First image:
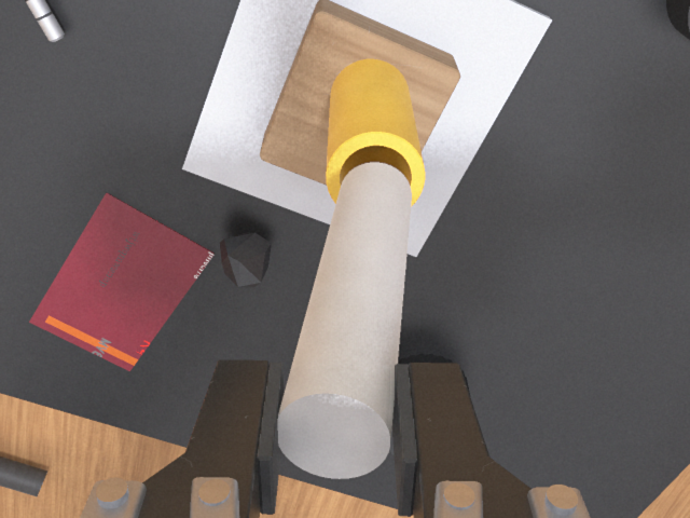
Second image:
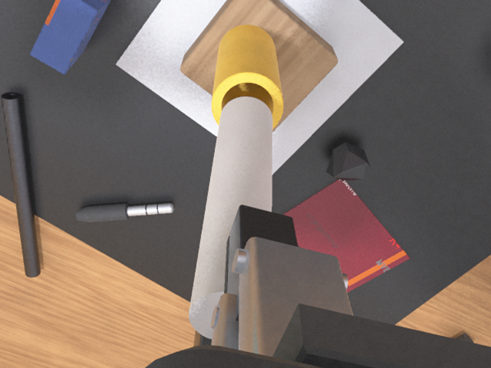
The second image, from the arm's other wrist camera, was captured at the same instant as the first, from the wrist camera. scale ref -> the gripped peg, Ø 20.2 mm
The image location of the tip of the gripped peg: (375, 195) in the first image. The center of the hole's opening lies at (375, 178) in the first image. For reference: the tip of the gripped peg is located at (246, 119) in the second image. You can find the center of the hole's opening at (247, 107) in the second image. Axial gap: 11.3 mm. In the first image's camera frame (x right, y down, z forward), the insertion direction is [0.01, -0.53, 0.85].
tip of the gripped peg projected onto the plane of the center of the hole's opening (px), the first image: (374, 177)
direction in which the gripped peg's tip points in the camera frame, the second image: [0.05, -0.62, 0.79]
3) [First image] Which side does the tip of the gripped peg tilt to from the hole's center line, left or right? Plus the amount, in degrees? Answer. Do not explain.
6° right
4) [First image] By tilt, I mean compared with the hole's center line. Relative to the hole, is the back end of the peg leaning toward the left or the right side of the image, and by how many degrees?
Toward the left side, 6 degrees
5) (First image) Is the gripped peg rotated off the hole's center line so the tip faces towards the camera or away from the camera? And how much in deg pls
1° away
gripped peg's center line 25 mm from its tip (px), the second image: (243, 157)
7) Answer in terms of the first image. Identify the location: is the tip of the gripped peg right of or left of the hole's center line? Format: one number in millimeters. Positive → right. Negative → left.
-0.3
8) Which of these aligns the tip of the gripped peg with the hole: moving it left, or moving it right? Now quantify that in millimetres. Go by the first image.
0.3 mm right
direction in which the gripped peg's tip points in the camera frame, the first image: [0.12, -0.52, 0.85]
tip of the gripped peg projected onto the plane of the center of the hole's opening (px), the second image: (246, 107)
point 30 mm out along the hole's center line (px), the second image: (247, 142)
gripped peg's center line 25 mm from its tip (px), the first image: (367, 240)
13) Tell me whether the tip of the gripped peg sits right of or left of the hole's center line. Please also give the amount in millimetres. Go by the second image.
0.4 mm left
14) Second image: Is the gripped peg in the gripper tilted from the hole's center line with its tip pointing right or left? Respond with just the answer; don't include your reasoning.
right
